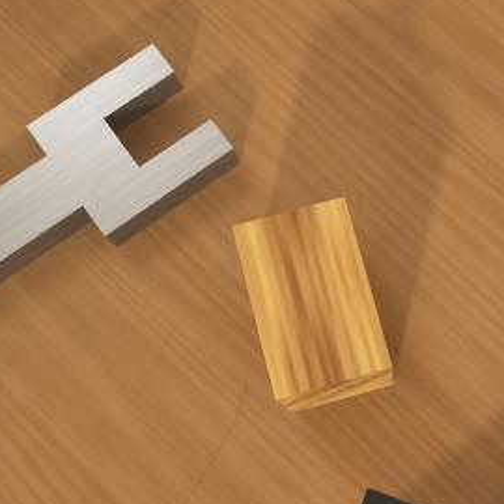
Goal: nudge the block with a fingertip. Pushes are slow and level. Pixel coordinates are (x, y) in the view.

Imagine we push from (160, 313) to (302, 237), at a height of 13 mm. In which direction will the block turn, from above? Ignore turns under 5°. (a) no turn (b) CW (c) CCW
b

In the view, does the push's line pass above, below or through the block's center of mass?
Above it

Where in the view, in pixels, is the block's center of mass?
(317, 310)

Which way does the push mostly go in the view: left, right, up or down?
right
